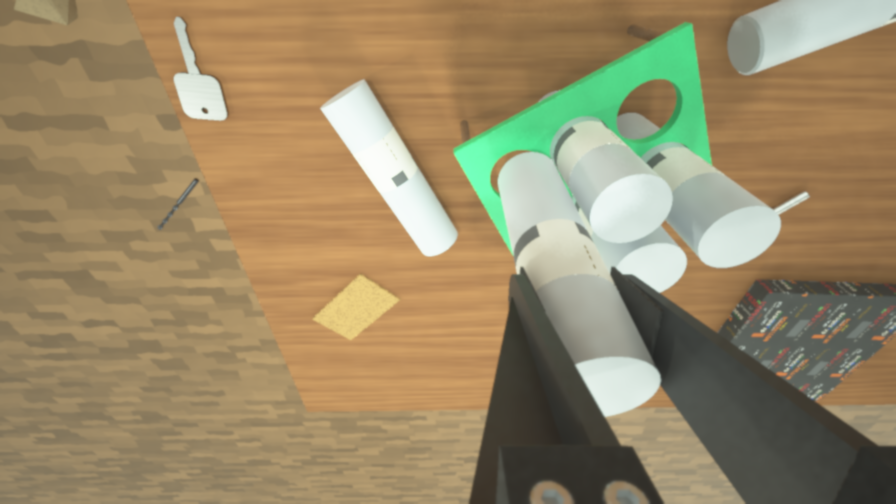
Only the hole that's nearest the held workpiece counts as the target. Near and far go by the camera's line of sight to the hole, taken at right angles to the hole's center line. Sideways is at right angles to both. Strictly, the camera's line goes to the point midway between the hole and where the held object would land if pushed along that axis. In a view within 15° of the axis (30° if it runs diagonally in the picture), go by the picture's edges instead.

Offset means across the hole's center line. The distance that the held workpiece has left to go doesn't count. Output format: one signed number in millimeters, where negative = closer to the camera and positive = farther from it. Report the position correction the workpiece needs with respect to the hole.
3.0
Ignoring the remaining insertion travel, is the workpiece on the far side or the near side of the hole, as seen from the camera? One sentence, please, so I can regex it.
It is on the near side.
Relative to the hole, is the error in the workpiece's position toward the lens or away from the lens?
Toward the lens
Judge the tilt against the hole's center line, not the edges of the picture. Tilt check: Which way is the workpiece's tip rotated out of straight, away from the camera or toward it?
The tip is rotated 2° toward the camera.
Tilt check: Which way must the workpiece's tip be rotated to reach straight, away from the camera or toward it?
The tip must be rotated 2° away from the camera.
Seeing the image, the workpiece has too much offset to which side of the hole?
The right
